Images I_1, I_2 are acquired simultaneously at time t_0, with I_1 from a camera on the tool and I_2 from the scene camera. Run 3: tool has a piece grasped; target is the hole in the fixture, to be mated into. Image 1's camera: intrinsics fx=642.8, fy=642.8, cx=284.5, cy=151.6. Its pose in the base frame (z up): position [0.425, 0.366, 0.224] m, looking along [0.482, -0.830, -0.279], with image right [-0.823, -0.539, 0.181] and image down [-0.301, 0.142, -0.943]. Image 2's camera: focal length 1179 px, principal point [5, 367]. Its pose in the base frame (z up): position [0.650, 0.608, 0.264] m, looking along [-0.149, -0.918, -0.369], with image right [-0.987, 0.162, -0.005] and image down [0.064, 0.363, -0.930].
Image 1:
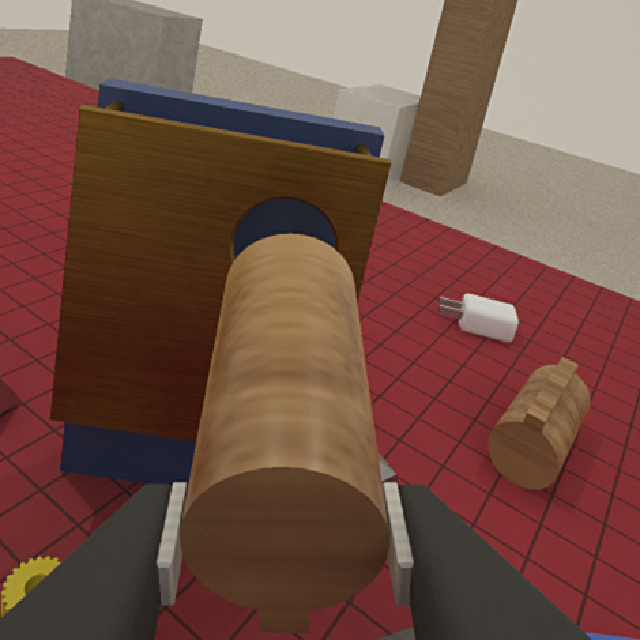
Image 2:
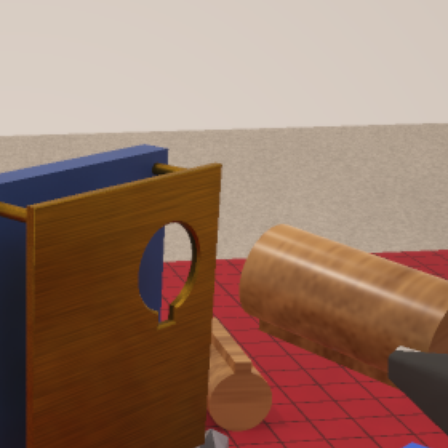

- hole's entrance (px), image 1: [284, 247]
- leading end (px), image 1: [290, 290]
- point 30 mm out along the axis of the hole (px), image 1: [284, 292]
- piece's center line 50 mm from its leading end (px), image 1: [286, 440]
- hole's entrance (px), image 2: [170, 268]
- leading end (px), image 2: [269, 270]
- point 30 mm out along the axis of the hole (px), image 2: [233, 285]
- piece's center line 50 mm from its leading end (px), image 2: [395, 318]
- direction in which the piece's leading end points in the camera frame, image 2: [-0.67, -0.36, 0.65]
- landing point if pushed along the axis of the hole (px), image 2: [171, 245]
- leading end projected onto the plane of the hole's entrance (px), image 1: [289, 223]
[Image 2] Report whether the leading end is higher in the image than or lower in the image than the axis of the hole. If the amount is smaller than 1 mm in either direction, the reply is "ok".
higher
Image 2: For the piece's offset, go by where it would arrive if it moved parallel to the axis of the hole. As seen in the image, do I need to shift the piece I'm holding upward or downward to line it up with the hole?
downward
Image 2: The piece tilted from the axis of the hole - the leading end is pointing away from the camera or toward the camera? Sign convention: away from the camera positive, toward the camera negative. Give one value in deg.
-2
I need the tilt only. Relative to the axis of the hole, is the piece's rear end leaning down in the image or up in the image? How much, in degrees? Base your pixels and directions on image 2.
down, 6°
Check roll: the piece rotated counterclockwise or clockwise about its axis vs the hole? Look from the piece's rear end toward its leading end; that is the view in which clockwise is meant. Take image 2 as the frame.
counterclockwise
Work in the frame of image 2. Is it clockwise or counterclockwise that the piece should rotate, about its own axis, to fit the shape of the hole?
clockwise
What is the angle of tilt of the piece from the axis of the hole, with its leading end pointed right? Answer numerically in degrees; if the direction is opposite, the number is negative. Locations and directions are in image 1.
+1
